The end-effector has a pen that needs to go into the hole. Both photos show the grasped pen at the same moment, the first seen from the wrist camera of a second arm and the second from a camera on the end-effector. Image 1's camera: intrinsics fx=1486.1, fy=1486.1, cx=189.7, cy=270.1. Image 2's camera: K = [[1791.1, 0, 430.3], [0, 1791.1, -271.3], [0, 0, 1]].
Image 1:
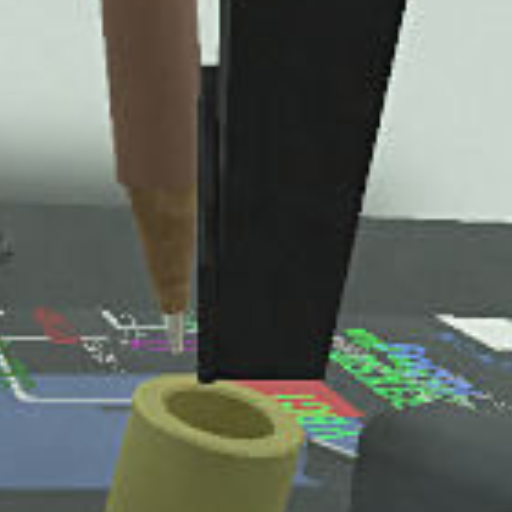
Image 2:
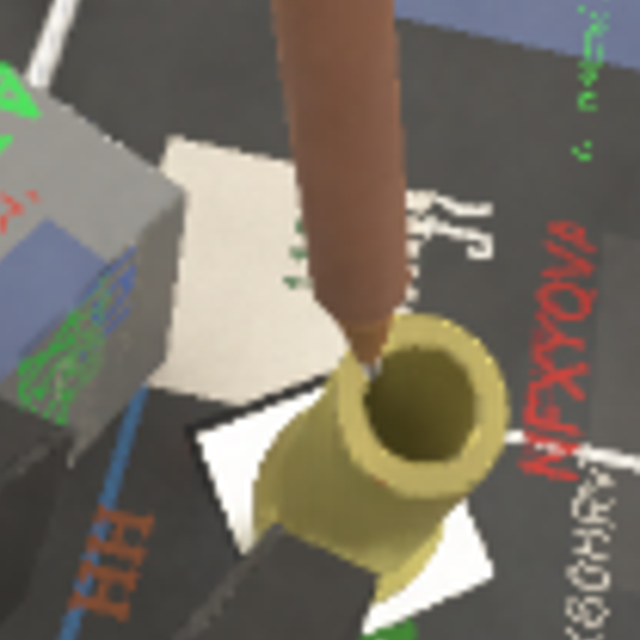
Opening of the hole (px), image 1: [220, 411]
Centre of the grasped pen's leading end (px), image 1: [177, 352]
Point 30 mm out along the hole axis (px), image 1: [289, 151]
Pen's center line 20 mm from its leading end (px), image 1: [162, 169]
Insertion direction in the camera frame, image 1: [-0.23, 0.92, 0.30]
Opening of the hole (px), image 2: [422, 402]
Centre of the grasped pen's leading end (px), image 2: [370, 376]
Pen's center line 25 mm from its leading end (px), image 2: [357, 245]
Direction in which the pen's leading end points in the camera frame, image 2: [0.03, 0.73, 0.68]
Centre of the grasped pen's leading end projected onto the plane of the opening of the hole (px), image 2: [356, 398]
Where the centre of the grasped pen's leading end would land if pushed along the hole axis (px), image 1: [162, 409]
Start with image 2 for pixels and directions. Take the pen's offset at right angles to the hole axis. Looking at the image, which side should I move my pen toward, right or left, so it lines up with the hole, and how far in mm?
Right, 7 mm
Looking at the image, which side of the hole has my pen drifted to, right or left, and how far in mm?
Left, 7 mm
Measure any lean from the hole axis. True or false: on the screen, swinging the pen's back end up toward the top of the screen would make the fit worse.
True
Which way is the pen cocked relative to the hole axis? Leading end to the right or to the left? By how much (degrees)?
16° right
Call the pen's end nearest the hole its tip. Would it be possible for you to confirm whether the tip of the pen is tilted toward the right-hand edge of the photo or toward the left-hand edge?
It is tilted toward the right-hand edge.
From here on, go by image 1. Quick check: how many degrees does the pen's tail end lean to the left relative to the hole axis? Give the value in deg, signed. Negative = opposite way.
+18
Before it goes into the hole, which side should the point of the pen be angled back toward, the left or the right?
It should be angled back toward the left.
